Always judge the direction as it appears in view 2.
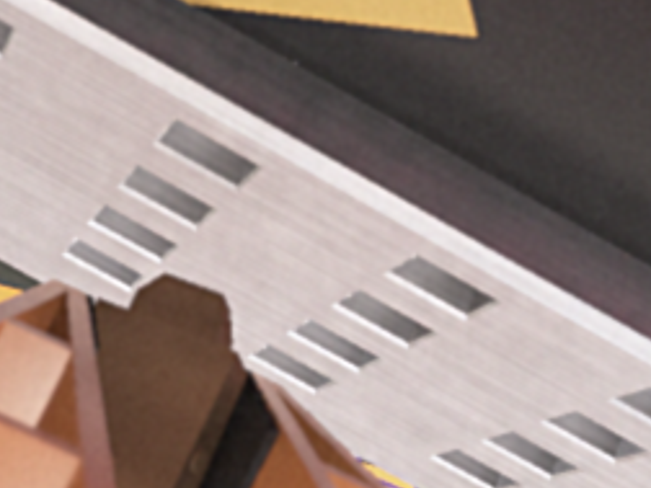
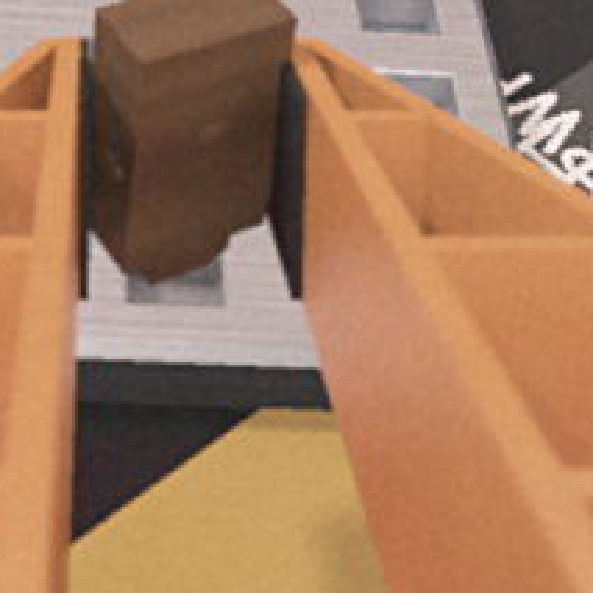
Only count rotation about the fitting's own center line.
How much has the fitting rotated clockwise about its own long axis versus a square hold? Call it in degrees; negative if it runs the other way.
-28.6
